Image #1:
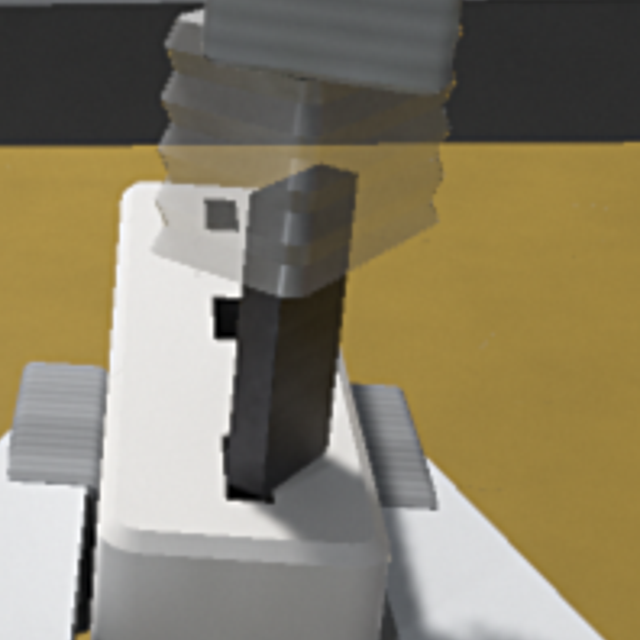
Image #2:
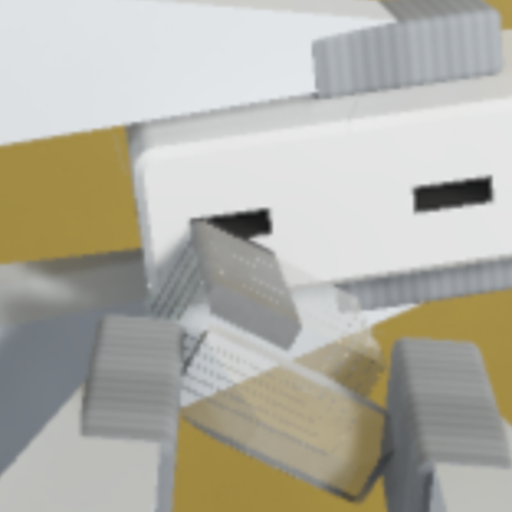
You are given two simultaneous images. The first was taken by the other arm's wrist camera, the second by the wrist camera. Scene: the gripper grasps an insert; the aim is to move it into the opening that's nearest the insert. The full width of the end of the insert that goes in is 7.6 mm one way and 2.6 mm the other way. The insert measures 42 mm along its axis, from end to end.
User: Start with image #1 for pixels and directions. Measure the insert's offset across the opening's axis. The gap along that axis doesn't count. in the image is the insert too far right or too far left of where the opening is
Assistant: too far right
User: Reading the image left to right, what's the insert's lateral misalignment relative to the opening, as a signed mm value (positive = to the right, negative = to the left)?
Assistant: +1.8 mm
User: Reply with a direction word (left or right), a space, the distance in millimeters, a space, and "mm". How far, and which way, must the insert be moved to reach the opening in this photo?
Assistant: left 1.8 mm
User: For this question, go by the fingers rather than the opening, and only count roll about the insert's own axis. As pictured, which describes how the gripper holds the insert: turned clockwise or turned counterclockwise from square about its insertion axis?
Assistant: It's held turned clockwise from square.
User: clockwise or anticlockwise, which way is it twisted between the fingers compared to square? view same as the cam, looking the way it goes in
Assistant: clockwise
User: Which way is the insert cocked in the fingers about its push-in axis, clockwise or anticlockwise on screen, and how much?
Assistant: clockwise, 25°
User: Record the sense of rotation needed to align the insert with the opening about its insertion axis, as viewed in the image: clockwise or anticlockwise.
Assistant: anticlockwise
